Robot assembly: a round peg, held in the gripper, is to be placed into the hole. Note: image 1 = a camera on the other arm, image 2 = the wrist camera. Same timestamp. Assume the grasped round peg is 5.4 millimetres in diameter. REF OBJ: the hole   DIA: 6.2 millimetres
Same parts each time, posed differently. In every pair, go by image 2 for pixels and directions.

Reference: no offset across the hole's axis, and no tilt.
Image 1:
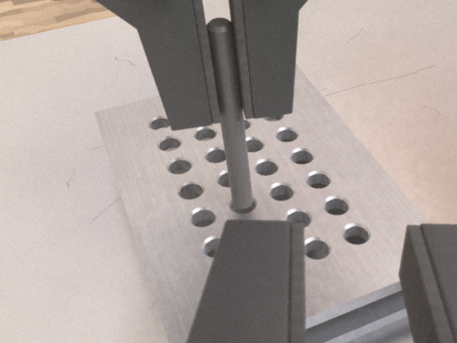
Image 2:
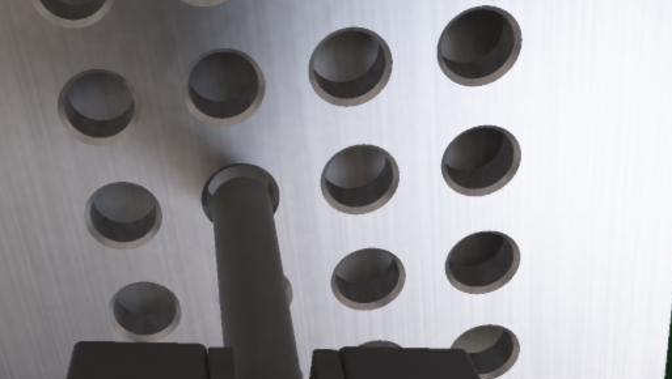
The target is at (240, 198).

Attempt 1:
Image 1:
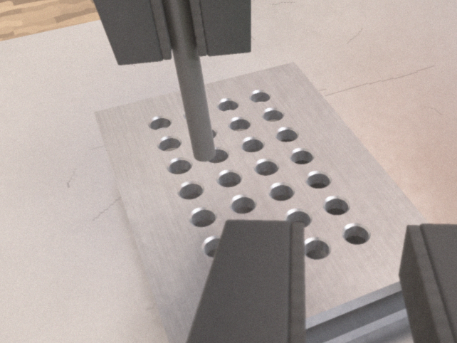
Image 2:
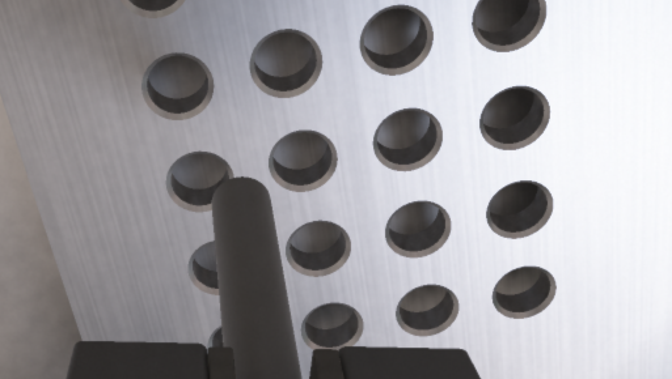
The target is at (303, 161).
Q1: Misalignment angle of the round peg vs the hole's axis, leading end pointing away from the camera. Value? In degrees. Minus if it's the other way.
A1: 0

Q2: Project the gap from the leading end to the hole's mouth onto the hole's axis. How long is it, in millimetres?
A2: 14.7 mm

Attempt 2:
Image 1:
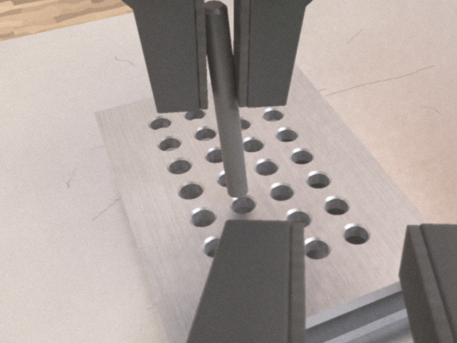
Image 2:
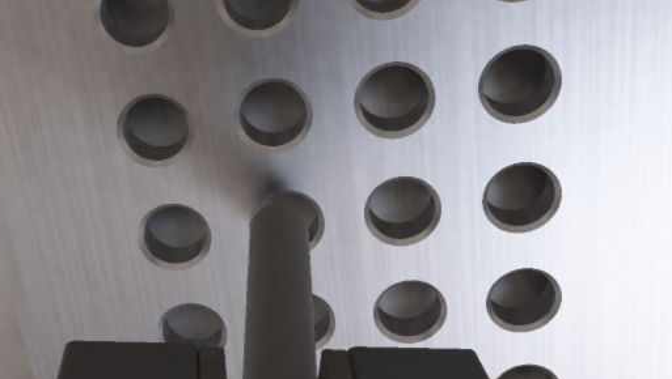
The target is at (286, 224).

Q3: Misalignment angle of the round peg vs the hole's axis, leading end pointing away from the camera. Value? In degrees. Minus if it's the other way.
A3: 0

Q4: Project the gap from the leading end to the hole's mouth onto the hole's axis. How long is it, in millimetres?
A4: 3.2 mm

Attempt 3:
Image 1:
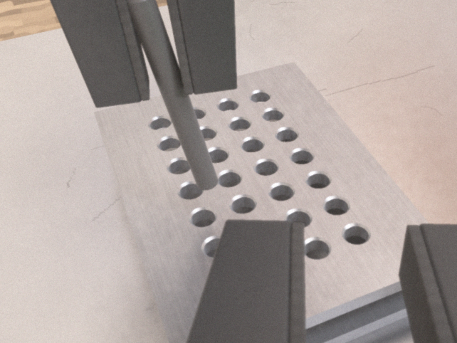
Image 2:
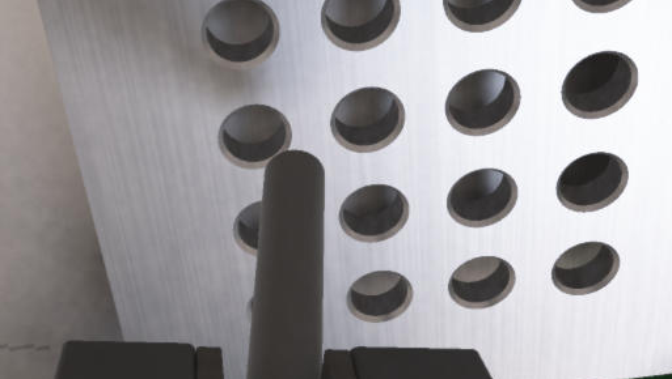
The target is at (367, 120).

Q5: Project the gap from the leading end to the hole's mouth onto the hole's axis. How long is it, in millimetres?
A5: 9.2 mm

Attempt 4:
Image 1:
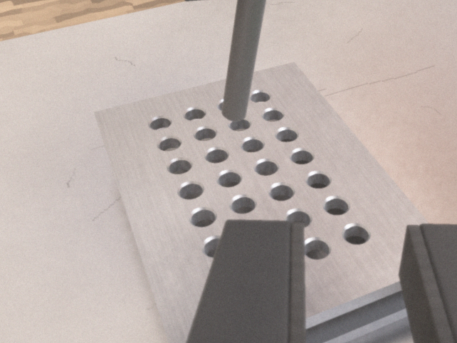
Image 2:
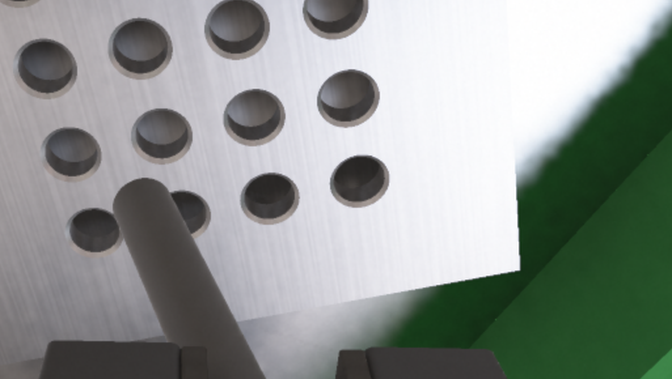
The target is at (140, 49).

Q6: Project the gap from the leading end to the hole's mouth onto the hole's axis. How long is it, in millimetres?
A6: 30.1 mm
